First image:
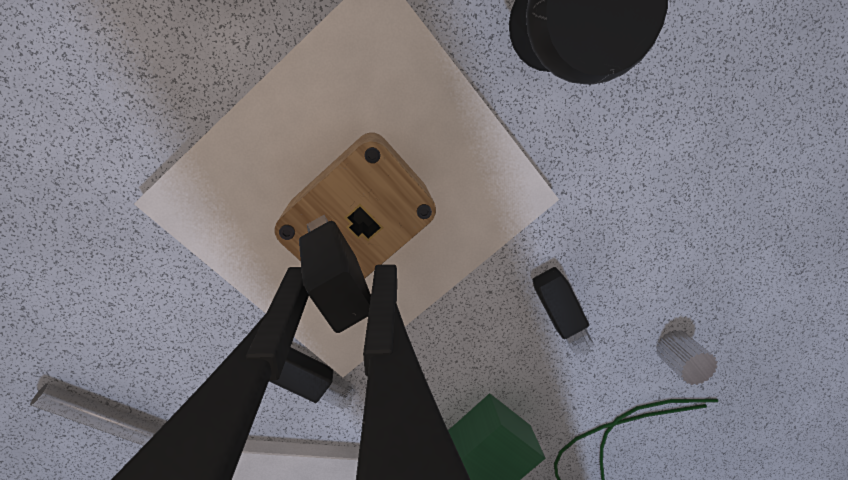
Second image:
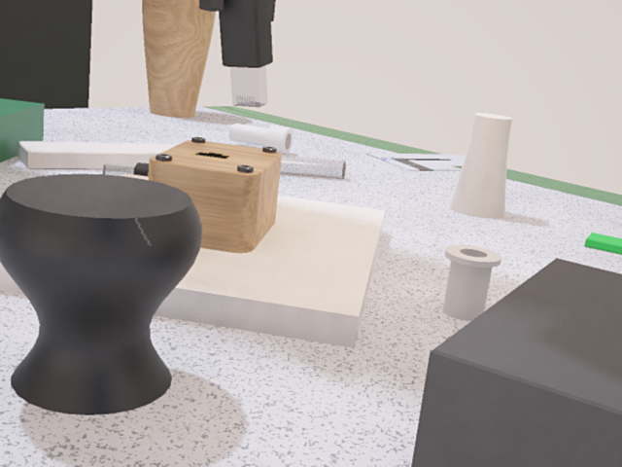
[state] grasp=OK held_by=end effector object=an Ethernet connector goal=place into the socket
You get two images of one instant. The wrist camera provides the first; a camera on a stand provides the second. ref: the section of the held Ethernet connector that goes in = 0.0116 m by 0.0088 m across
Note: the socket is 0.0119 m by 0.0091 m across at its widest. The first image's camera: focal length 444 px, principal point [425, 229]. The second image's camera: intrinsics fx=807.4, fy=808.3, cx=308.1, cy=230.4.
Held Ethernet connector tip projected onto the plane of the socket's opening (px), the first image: [329, 216]
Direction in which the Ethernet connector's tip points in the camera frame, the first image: [-0.29, -0.33, 0.90]
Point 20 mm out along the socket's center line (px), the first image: [363, 240]
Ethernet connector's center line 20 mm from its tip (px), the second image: [247, 51]

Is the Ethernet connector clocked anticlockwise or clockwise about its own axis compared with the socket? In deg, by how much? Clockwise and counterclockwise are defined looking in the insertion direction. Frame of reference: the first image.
15° clockwise

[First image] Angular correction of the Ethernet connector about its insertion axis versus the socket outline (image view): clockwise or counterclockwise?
counterclockwise
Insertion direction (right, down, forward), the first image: [-0.12, -0.33, 0.94]
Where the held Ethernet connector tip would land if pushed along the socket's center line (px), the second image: [245, 156]
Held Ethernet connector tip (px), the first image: [324, 233]
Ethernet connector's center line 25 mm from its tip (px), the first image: [331, 261]

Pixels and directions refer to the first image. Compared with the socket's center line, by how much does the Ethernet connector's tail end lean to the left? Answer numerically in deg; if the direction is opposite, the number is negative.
-10

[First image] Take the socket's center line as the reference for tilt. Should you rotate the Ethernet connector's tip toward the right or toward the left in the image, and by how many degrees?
Toward the right, 10°
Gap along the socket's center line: 19.6 mm
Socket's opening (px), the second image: [212, 155]
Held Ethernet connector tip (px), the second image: [250, 104]
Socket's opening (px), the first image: [364, 222]
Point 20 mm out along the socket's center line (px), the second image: [216, 102]
